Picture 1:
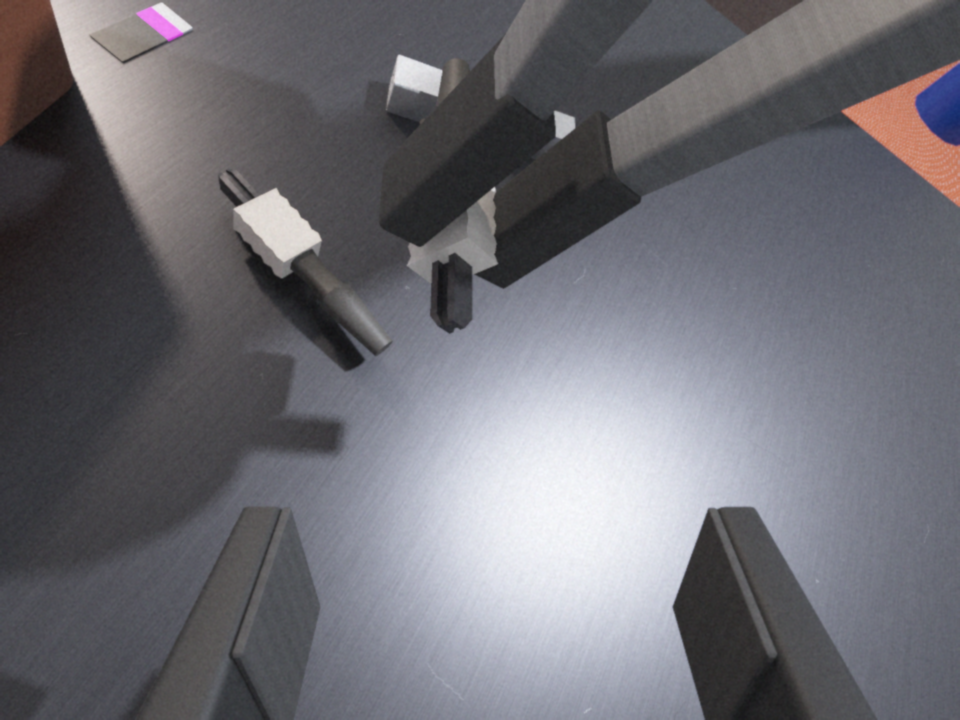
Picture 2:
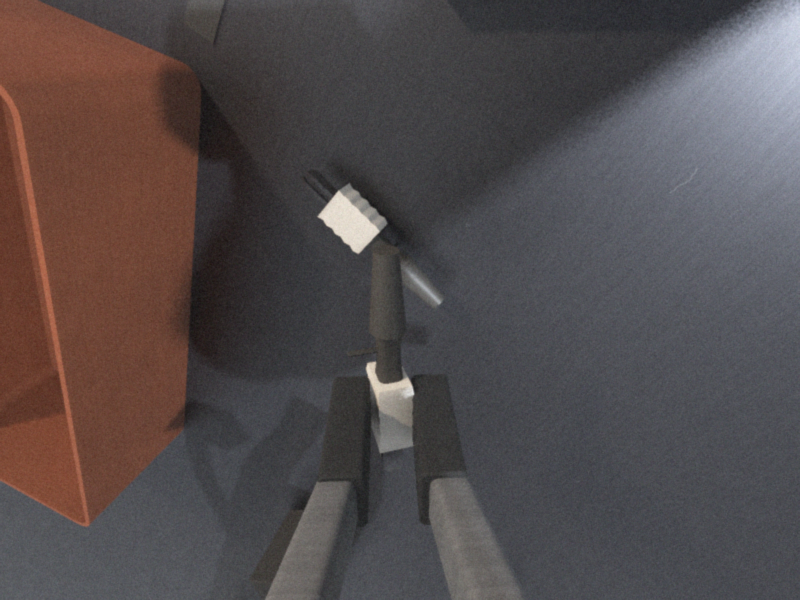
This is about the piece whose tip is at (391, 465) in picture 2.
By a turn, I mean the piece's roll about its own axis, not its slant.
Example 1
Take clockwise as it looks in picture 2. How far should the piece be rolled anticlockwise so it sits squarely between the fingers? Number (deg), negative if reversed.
-14.1

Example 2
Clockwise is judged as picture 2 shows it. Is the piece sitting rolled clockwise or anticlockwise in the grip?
Anticlockwise

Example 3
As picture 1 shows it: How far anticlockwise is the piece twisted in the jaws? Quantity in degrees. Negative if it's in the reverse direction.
-14.1

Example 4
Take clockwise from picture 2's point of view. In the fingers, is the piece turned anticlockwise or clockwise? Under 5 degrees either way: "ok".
Anticlockwise
